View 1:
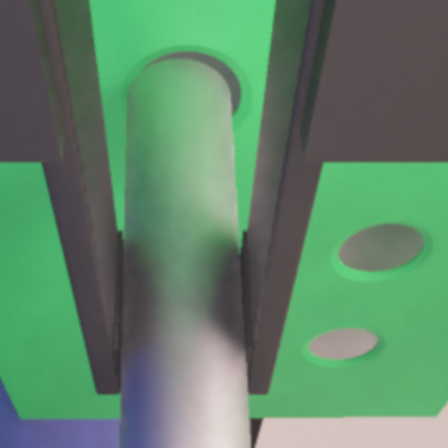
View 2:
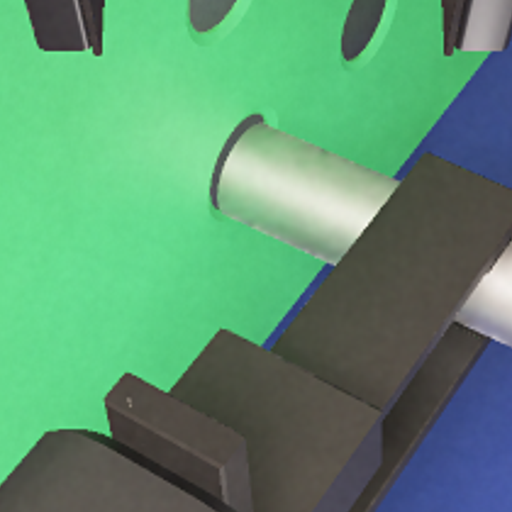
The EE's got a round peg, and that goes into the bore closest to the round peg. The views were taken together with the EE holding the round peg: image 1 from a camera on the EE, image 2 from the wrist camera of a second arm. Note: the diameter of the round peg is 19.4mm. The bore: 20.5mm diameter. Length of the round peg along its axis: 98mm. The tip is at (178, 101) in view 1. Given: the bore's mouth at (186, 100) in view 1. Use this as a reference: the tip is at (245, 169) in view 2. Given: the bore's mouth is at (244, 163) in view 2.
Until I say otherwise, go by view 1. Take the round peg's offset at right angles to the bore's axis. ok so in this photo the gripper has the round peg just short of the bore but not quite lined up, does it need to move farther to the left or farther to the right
farther to the right
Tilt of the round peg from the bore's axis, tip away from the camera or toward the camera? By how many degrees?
0 deg
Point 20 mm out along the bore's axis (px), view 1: (187, 185)
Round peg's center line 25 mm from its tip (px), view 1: (180, 209)
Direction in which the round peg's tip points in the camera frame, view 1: [-0.02, -0.91, 0.42]
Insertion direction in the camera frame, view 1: [-0.01, -0.90, 0.43]
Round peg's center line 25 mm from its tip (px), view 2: (356, 218)
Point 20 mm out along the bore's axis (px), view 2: (331, 203)
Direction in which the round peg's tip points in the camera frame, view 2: [-0.84, -0.34, 0.42]
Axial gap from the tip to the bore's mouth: 0.3 mm
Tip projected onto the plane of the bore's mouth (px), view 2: (244, 169)
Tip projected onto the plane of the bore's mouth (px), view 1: (178, 100)
